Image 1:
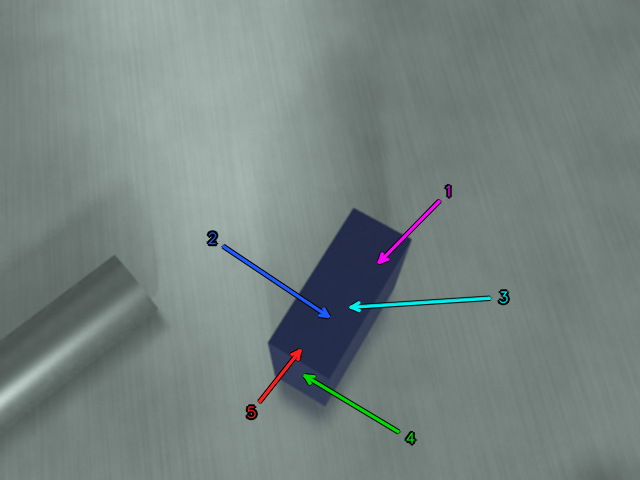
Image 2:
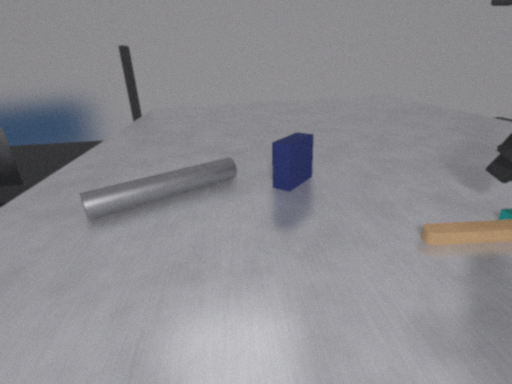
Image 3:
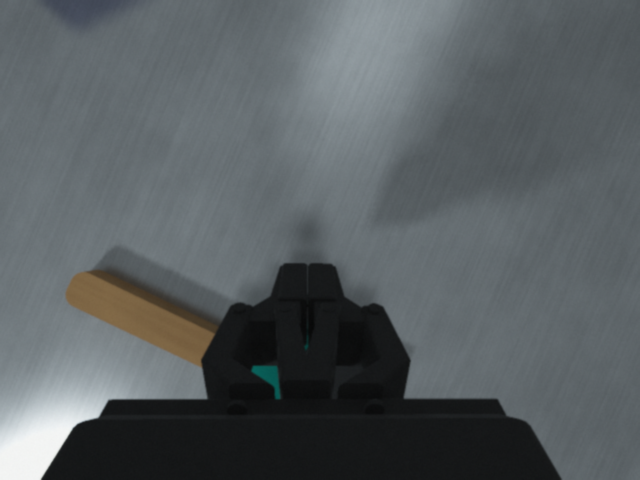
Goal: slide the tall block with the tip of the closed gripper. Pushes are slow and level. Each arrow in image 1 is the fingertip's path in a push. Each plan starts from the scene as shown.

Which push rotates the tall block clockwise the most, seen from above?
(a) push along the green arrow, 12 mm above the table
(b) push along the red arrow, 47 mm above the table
(a)
